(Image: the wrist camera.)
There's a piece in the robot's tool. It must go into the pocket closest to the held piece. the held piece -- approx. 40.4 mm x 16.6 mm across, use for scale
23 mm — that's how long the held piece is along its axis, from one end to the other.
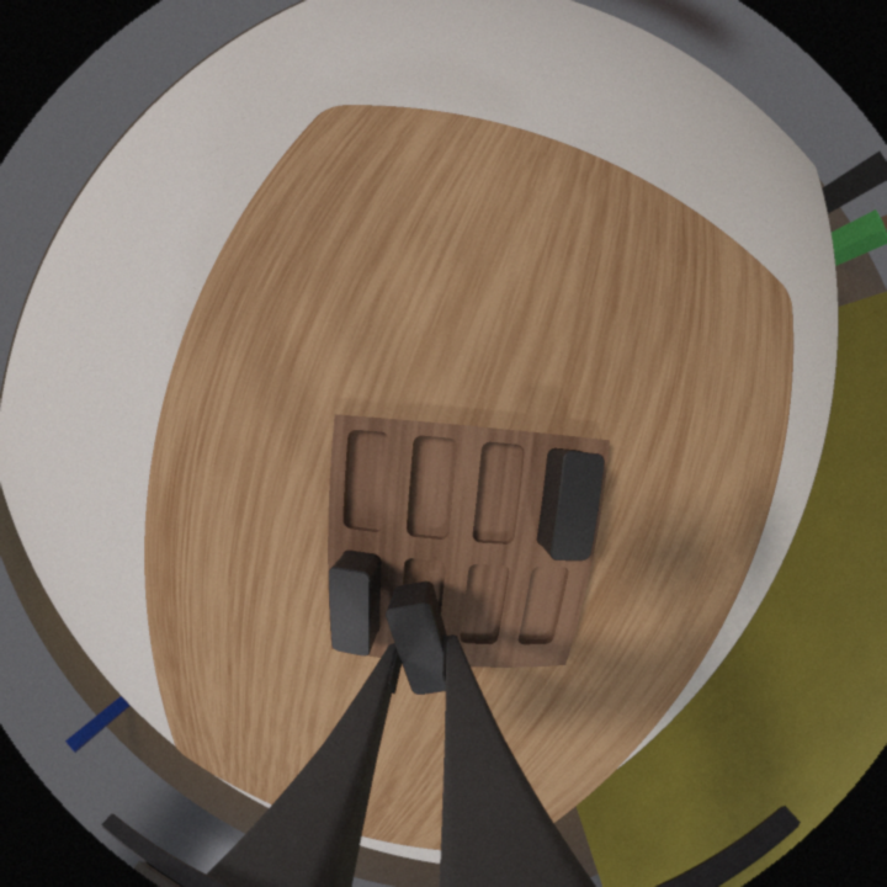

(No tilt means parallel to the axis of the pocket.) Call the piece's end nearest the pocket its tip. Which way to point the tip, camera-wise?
Toward the camera.

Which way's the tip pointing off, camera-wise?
Away from the camera.

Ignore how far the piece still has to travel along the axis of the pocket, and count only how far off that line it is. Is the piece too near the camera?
No

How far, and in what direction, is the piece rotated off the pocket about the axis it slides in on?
17.9 degrees counterclockwise

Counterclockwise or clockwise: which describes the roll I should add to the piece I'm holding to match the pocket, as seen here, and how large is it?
Clockwise, 17.9°.

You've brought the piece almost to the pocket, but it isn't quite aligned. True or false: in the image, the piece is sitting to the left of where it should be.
False

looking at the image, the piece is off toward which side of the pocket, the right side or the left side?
the right side
